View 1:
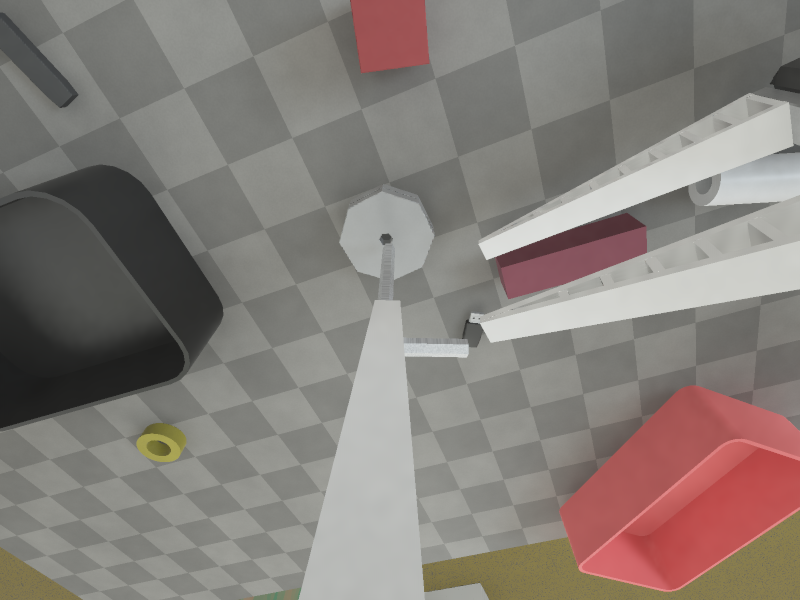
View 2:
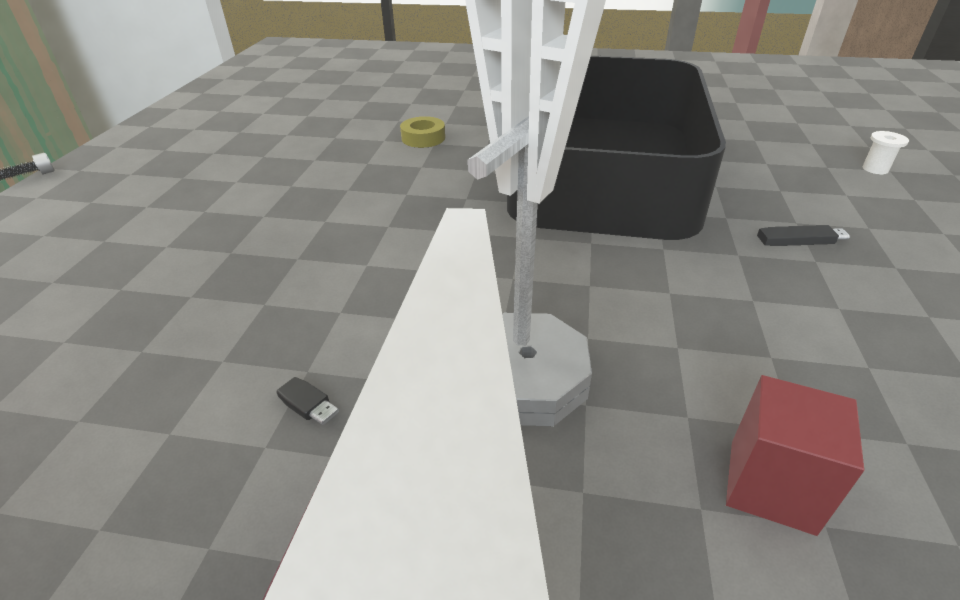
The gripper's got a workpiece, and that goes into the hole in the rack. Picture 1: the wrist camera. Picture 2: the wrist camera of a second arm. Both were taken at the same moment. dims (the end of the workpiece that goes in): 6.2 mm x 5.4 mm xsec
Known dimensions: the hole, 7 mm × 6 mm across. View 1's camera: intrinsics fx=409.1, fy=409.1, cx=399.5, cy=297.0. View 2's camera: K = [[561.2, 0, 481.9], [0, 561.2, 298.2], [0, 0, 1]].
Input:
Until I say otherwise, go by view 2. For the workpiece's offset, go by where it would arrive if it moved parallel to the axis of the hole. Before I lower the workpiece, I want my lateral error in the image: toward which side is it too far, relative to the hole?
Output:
The left.

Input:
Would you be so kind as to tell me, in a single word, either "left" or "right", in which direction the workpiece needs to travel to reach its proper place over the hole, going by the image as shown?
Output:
right
